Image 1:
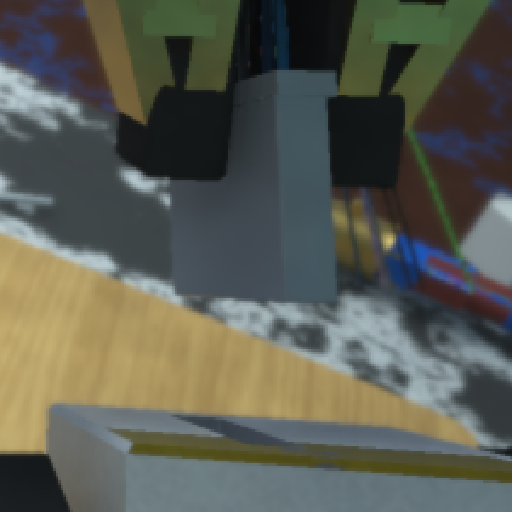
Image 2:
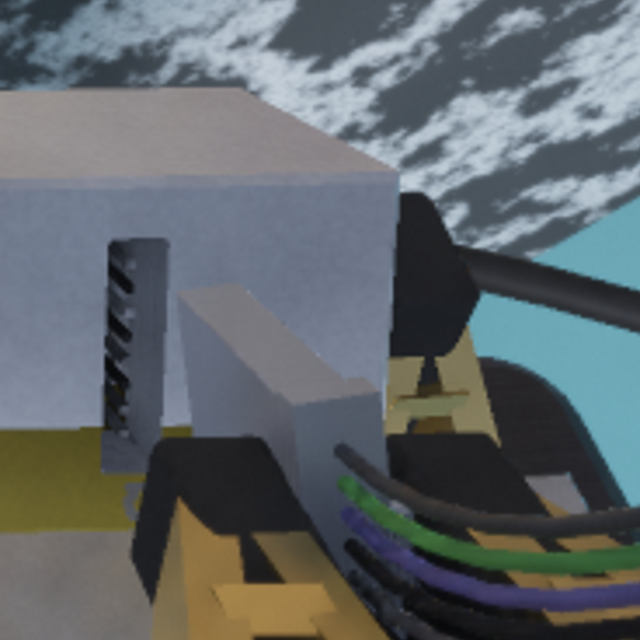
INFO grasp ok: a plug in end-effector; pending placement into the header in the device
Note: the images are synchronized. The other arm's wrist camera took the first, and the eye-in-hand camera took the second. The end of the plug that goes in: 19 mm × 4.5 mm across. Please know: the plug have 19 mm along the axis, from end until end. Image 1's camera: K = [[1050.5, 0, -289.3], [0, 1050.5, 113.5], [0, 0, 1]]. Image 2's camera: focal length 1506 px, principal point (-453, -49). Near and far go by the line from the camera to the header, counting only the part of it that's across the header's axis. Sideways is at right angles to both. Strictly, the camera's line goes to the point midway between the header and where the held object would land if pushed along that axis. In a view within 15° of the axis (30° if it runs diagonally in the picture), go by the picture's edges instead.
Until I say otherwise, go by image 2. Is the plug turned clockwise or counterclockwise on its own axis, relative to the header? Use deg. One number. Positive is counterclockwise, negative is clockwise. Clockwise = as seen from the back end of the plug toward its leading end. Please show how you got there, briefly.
Across its leading end, its midline runs from (189, 416) to (253, 406)
Matched to the header, that would run from (189, 411) to (254, 411)
So it's rolled about 9° counterclockwise
So: 9
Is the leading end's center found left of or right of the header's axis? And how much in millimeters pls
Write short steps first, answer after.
Leading end at (221, 411), header at (134, 357)
Gap along the axis ≈ 11.2 mm
Pushed straight in, it lands at (158, 347)
Its miss has a component of 24.2 px right
Scale that way ≈ 12.93 px/mm
Offset = 24.2 / 12.93 = 1.9 mm
So: right, 1.9 mm
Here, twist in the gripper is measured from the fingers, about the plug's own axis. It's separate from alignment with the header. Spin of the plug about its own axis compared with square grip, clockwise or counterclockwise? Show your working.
Across its leading end, its midline runs from (189, 416) to (253, 406)
Square in the fingers, that would run from (189, 411) to (254, 411)
So it's rolled about 9° counterclockwise
So: counterclockwise
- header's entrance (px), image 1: (232, 430)
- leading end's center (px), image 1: (247, 300)
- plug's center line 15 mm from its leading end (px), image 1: (240, 132)
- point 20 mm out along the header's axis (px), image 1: (228, 199)
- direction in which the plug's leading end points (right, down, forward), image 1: [-0.03, 0.99, -0.14]
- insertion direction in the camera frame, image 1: [-0.06, 0.99, -0.15]
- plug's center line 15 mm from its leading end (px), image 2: (322, 526)
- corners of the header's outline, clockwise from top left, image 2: (108, 239), (169, 237), (160, 473), (100, 474)
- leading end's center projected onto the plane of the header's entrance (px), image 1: (250, 430)
